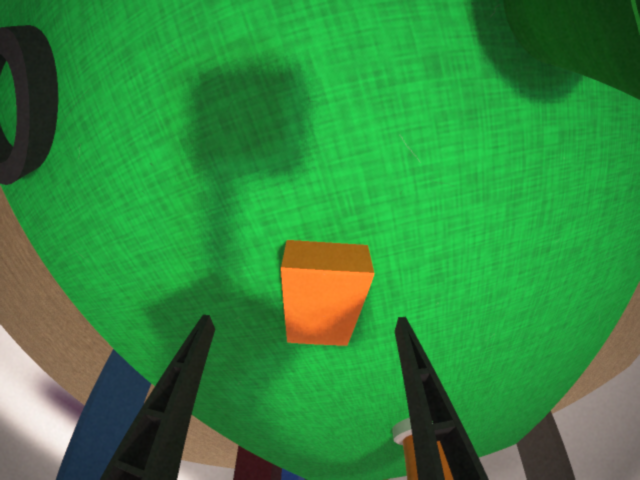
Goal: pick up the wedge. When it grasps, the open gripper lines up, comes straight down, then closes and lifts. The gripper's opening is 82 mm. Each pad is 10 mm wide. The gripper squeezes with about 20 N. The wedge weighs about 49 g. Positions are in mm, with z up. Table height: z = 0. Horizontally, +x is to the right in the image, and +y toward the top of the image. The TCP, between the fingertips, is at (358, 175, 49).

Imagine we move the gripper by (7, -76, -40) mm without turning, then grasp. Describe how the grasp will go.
The fingers miss it, and close on air.

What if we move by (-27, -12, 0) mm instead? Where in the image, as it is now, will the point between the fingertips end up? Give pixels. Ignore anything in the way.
(247, 339)

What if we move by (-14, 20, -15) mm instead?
(269, 268)

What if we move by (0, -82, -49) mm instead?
(310, 346)

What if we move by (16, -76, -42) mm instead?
(332, 348)
